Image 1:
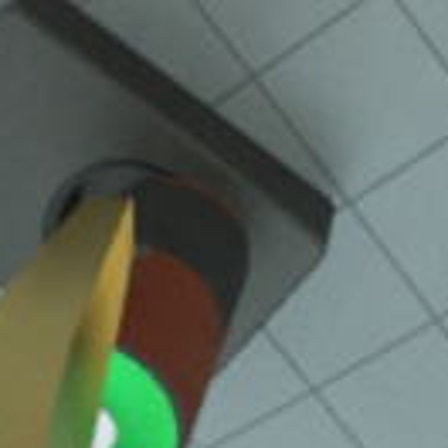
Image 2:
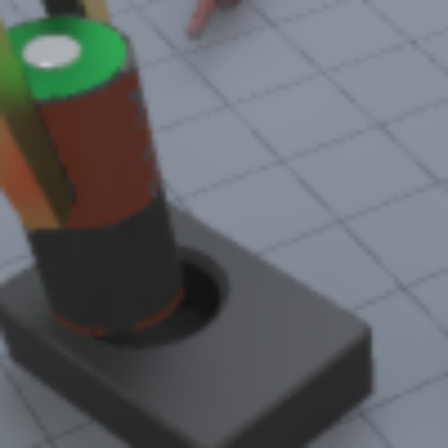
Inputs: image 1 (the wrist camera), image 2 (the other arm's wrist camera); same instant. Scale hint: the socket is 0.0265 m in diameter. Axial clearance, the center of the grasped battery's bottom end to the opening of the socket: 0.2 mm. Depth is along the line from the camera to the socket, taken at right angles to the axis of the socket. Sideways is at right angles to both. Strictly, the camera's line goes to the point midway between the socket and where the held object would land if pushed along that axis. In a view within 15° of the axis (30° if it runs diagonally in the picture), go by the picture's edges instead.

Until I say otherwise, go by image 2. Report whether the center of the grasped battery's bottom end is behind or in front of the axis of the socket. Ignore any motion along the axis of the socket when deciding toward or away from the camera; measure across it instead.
Behind
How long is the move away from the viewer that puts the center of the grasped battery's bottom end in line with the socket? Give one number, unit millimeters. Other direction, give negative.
-2.6
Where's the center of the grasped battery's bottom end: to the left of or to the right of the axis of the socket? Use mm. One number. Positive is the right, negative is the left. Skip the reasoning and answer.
-6.1
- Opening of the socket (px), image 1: (130, 247)
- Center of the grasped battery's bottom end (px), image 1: (170, 251)
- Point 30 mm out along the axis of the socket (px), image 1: (76, 336)
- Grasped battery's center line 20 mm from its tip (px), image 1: (140, 309)
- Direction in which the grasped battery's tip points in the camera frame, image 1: [0.19, -0.33, 0.92]
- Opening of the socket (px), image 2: (150, 294)
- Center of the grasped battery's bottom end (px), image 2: (117, 290)
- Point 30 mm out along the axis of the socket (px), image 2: (119, 163)
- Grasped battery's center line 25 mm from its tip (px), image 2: (87, 183)
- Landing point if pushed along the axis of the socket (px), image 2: (117, 291)
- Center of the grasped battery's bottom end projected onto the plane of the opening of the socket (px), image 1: (170, 251)
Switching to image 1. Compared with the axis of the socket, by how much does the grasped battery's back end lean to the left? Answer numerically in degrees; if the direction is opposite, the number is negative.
0
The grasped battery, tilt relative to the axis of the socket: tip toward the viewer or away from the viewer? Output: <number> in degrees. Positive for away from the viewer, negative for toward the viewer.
0
